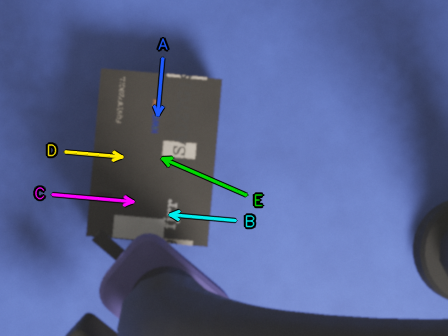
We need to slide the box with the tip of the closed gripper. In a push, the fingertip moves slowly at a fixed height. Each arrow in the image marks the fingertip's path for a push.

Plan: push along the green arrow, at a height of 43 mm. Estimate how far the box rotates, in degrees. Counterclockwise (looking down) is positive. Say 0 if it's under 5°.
0
